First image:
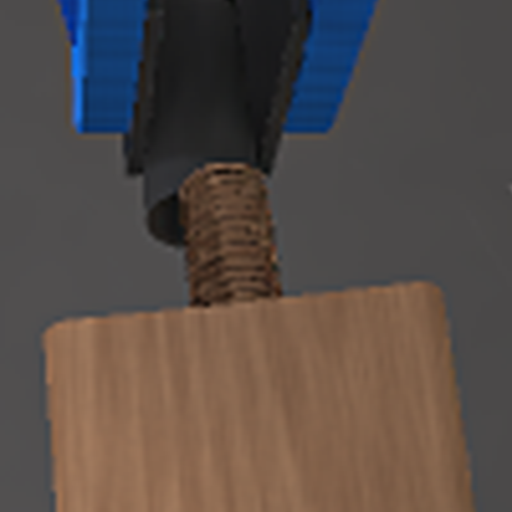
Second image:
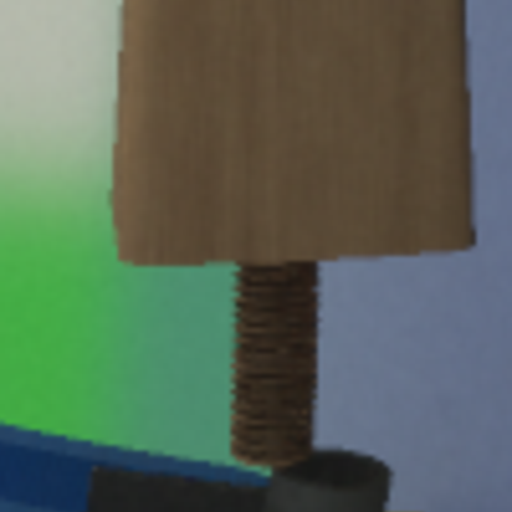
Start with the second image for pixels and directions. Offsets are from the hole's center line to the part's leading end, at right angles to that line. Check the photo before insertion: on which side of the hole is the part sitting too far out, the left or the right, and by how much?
The left, 5.7 mm
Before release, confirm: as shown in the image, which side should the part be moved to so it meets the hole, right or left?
Right
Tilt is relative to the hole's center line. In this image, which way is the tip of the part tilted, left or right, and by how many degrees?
Right, 6 degrees
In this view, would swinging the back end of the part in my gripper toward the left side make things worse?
Yes
